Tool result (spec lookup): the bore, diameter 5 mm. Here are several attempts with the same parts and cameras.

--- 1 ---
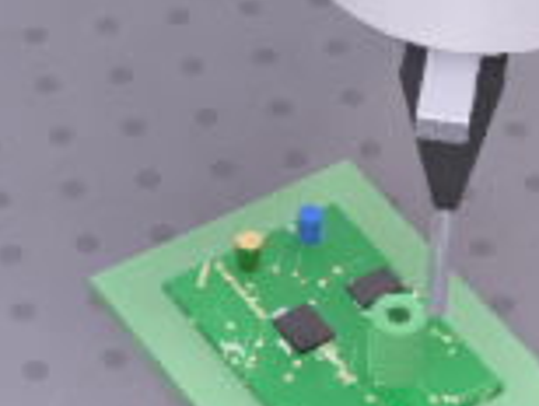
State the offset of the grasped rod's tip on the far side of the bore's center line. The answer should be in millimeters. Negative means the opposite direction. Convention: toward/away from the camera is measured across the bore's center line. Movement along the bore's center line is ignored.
-0.7
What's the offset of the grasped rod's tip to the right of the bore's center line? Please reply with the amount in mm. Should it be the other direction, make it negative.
7.0
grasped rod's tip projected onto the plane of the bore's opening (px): (433, 319)

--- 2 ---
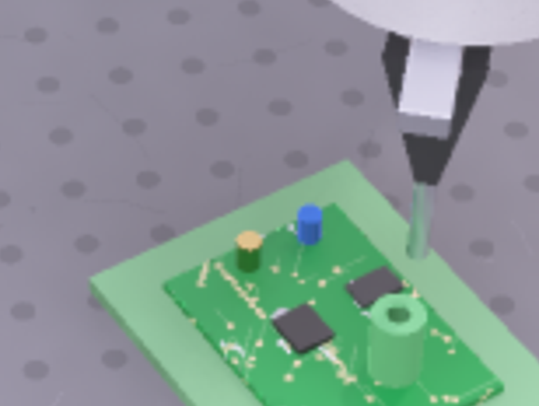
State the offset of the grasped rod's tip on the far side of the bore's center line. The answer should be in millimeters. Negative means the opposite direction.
7.6
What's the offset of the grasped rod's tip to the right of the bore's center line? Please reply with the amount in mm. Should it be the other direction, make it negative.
2.5
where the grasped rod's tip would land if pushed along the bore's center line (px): (413, 287)
